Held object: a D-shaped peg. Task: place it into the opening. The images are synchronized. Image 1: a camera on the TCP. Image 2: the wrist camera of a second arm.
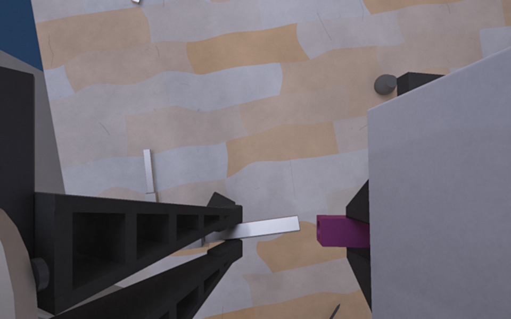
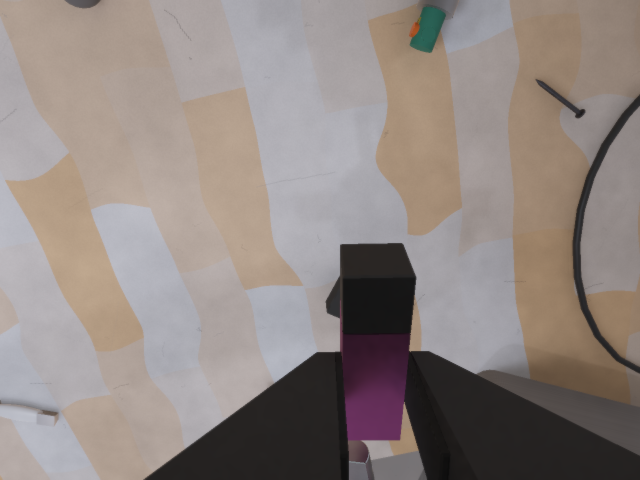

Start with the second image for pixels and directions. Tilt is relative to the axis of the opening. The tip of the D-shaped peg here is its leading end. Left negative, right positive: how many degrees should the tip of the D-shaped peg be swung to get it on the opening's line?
8°
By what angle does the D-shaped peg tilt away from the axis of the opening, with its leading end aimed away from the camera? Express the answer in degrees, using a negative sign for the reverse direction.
-5
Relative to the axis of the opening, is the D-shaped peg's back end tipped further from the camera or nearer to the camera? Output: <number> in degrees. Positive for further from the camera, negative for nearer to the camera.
+5
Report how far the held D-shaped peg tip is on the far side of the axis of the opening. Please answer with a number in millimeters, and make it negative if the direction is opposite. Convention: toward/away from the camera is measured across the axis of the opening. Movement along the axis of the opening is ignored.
-2.6
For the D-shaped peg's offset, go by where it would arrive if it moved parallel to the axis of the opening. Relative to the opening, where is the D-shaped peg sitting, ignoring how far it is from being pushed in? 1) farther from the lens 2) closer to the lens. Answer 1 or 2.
2
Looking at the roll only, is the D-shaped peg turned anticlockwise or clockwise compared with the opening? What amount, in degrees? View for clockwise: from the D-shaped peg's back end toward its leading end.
Anticlockwise, 12 deg
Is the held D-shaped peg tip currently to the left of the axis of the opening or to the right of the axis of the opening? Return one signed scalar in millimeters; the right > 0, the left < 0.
-3.2
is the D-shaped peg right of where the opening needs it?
no
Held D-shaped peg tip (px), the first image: (298, 223)
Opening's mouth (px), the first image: (318, 229)
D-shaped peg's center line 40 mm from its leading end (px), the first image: (216, 234)
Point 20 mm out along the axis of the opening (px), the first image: (276, 229)
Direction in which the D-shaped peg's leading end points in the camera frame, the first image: [0.98, -0.16, -0.10]
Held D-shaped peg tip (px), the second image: (353, 453)
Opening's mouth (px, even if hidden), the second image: (368, 417)
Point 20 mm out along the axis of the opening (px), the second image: (365, 471)
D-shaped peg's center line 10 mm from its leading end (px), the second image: (358, 476)
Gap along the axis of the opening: 9.6 mm
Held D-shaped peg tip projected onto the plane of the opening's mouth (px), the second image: (354, 425)
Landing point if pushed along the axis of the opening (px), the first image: (319, 223)
